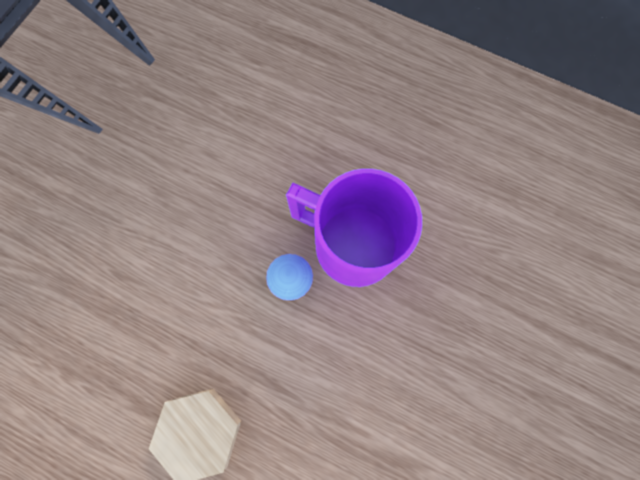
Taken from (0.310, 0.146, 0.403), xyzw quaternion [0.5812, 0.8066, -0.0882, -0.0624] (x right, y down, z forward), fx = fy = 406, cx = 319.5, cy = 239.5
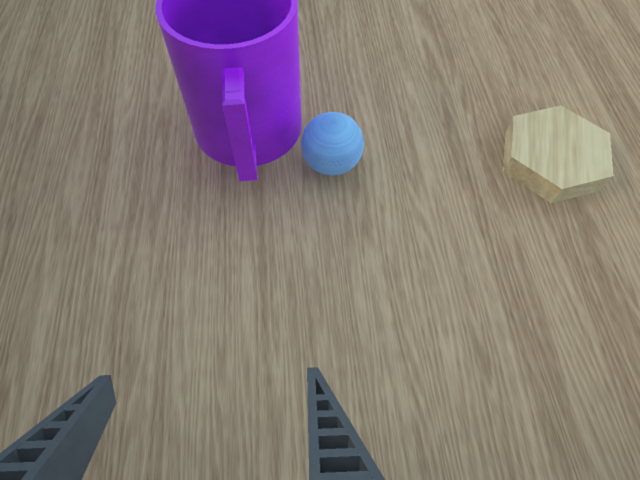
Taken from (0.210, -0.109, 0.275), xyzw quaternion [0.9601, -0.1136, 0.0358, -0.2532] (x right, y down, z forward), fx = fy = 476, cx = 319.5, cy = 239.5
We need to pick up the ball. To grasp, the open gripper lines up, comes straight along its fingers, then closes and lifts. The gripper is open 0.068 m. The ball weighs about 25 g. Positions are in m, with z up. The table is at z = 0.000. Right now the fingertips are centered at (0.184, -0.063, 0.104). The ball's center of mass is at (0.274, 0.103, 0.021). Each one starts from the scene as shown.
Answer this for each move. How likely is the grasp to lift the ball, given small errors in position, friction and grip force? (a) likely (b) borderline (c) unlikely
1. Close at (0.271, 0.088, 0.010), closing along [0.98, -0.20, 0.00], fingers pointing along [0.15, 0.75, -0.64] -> b
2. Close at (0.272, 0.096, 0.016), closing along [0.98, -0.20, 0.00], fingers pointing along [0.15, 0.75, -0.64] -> a
